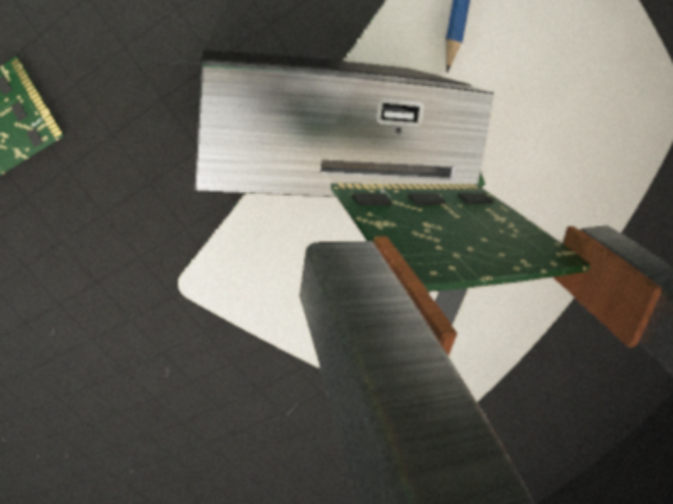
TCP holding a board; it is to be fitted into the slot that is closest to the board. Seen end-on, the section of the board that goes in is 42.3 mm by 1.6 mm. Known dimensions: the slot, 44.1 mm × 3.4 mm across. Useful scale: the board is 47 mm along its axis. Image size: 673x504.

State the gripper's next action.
Shift the board 4.1 mm right and 2.6 mm toward the bottom of the picture. Then slide it straight in.
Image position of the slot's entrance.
(391, 170)
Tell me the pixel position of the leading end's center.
(408, 186)
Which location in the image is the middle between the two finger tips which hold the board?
(480, 259)
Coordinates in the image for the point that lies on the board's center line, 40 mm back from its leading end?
(489, 259)
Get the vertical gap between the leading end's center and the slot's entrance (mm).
20.9 mm
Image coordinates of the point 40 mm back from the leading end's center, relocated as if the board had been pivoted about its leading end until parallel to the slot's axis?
(490, 261)
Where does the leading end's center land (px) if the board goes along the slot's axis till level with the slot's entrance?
(380, 162)
